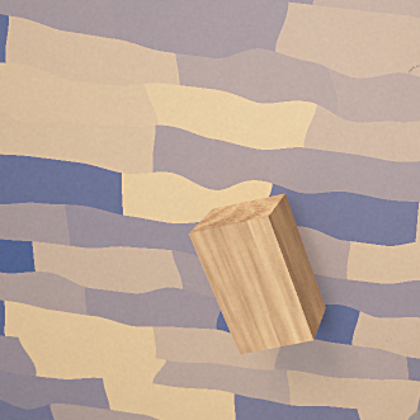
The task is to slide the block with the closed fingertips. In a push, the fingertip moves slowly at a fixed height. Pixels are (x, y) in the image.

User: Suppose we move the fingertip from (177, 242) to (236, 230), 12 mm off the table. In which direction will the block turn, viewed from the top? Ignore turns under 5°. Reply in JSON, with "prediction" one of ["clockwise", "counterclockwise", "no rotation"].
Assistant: {"prediction": "clockwise"}

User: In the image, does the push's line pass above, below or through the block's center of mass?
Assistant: Above it

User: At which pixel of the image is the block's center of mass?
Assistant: (262, 273)
